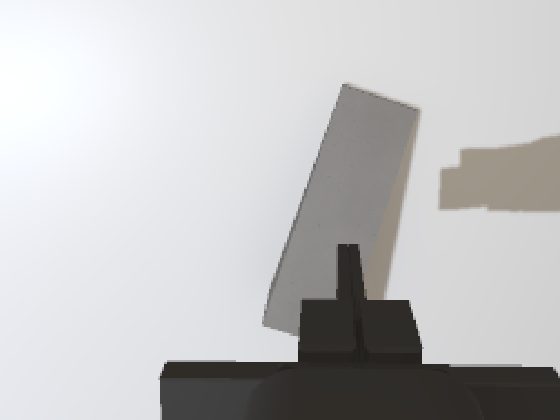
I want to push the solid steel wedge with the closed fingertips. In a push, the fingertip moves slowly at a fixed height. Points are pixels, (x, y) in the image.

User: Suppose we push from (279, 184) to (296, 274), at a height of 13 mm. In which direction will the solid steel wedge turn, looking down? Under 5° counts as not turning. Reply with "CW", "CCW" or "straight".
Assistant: CCW
